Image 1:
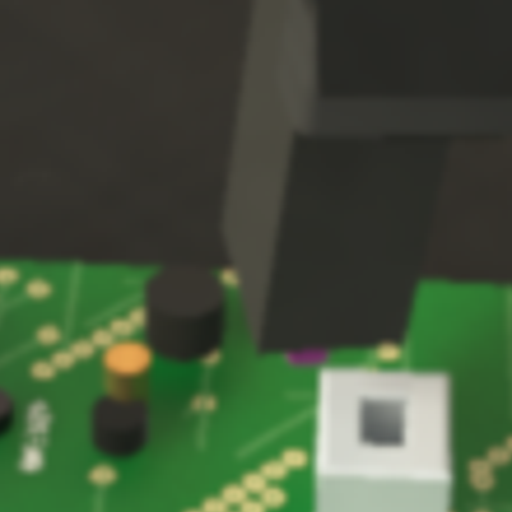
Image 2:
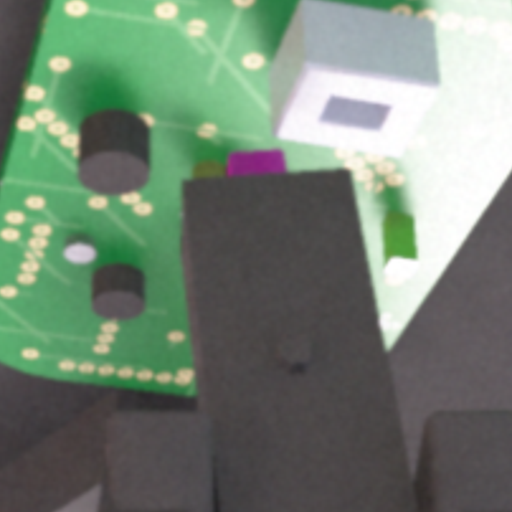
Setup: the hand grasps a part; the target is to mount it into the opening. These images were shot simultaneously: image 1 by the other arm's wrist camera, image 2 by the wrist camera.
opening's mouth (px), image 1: [385, 419]
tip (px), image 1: [300, 345]
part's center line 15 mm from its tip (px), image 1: [328, 195]
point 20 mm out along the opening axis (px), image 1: [403, 201]
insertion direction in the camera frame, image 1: [-0.05, 0.75, 0.66]
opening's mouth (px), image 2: [355, 114]
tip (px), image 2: [255, 160]
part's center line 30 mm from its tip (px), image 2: [302, 471]
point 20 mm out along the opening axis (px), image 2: [370, 324]
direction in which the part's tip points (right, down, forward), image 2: [-0.08, -0.79, 0.61]
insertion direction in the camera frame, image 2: [0.00, -0.83, 0.55]
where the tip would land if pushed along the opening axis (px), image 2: [254, 149]
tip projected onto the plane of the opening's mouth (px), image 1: [300, 356]

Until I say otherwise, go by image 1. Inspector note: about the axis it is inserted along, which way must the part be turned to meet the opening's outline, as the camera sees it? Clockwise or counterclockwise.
clockwise

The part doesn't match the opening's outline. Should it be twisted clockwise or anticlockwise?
clockwise

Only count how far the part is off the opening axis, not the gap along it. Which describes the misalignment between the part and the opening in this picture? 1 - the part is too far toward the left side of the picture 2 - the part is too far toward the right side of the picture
1

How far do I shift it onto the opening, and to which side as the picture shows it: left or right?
6.6 mm to the right

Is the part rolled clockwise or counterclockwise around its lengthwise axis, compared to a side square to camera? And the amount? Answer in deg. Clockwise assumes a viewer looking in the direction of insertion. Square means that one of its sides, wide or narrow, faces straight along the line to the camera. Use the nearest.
counterclockwise, 19°

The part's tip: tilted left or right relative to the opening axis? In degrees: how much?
left, 5°

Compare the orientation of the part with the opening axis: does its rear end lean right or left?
right

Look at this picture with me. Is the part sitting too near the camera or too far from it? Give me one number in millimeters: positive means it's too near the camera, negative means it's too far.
-6.4 mm

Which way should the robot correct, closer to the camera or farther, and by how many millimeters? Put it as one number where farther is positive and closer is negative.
-6.4 mm

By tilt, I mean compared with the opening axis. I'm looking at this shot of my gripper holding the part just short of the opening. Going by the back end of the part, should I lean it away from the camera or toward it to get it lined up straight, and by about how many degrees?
Away from the camera, 4°

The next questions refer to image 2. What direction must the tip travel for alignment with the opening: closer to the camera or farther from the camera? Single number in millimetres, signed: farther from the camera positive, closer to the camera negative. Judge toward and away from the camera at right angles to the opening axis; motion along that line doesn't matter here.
-3.9

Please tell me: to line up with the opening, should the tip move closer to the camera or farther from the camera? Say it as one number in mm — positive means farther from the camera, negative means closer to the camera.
-3.9

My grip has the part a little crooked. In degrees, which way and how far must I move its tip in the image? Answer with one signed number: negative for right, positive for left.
-5°

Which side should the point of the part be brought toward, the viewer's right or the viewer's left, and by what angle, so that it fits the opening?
The viewer's right, 5°
